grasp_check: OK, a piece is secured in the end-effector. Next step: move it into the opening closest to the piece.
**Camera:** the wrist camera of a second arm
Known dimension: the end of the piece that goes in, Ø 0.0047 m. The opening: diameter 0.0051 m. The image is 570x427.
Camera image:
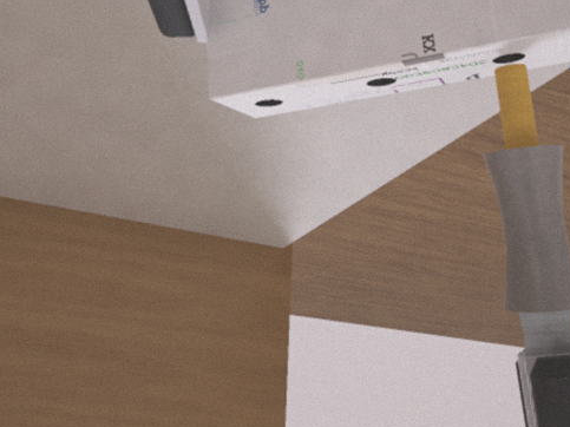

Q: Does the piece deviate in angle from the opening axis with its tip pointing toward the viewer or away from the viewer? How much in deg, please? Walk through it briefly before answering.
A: If it were straight, the piece would be seen about 75° from end-on
It's seen about 78° from end-on
Its rear end leans 78 - 75 = 3° away from the viewer, so its tip points toward the viewer
=> toward, 3°
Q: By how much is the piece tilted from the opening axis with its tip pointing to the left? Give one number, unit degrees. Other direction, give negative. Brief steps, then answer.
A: Tip at [510, 67]
30 mm back along its center line: [540, 270]
If it were straight, that would be at [544, 271]
The difference has a component of 3.7 px to the left
At about 7.43 px/mm, that's 3.7 / 7.43 = 0.5 mm
Its rear end leans asin(0.5 / 30) = 1° that way, so its tip points to the right
=> -1
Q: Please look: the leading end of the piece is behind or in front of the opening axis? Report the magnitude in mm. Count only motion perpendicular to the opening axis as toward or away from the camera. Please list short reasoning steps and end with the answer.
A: Tip at [510, 67], opening at [508, 58]
Gap along the axis ≈ 2.1 mm
Pushed straight in, it lands at [507, 54]
Its miss has a component of 4.5 px toward the viewer
Scale that way ≈ 1.84 px/mm
Offset = 4.5 / 1.84 = 2.4 mm
=> in front, 2.4 mm
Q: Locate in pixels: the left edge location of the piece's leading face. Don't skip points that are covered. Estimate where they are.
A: [494, 69]
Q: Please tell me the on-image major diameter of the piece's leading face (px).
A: 32 px
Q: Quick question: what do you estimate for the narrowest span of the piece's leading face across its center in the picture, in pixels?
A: 6 px
